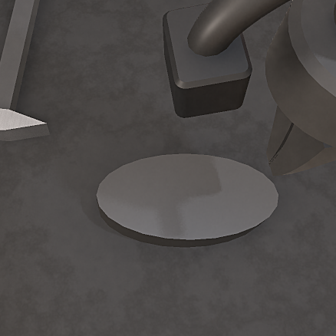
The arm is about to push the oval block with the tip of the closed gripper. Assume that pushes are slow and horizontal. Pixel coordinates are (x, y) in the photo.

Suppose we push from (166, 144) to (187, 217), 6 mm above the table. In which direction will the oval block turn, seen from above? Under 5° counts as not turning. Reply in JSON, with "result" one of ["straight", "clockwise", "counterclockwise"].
{"result": "straight"}
